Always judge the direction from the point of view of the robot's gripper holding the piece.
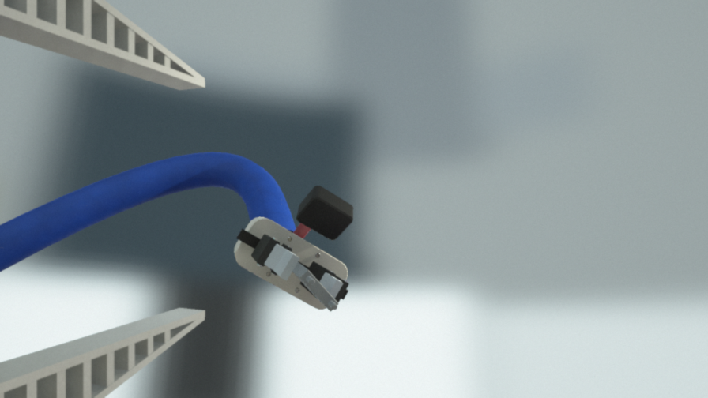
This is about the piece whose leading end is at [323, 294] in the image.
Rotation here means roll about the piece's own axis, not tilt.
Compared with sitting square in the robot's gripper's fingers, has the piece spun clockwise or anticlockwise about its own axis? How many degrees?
17° anticlockwise
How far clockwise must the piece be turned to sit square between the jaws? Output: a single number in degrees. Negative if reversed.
17
